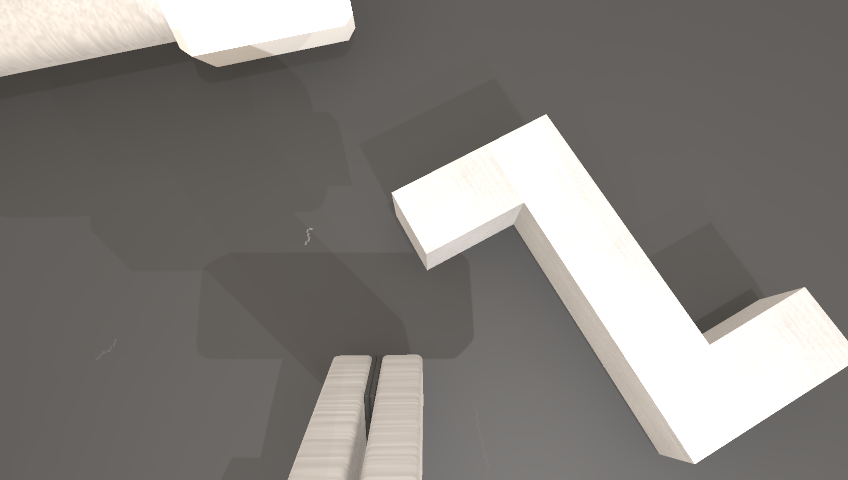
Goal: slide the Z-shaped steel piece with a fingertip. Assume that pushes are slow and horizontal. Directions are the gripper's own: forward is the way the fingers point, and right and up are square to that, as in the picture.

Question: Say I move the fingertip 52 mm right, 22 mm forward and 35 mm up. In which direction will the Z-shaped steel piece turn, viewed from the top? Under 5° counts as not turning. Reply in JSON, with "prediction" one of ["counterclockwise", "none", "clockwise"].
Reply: {"prediction": "clockwise"}
